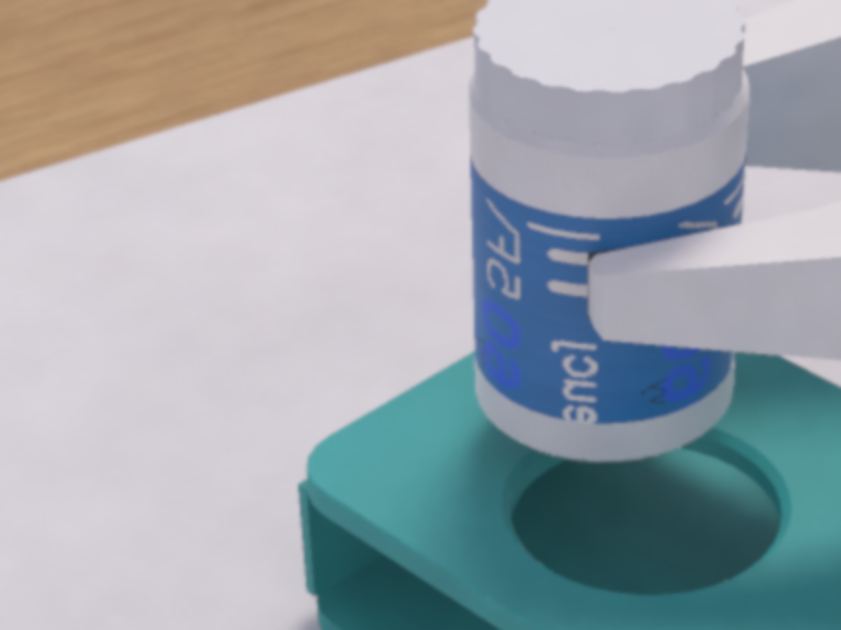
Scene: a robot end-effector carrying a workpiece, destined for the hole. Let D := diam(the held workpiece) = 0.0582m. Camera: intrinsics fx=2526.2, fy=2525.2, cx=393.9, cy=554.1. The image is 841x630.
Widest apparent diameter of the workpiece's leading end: 238 px
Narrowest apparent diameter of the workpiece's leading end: 138 px
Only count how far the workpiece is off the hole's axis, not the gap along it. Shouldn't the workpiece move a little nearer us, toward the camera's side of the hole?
Yes
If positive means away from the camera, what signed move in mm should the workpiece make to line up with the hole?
-22.9 mm
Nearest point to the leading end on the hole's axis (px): (647, 451)
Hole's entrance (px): (645, 501)
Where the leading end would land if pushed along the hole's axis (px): (602, 439)
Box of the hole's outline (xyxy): [511, 421, 782, 588]
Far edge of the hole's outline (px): (646, 421)
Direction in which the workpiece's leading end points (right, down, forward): [0.04, 0.77, 0.63]
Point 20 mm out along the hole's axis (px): (647, 429)
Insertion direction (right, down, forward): [0.04, 0.77, 0.63]
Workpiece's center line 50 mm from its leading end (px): (606, 200)
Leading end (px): (603, 390)
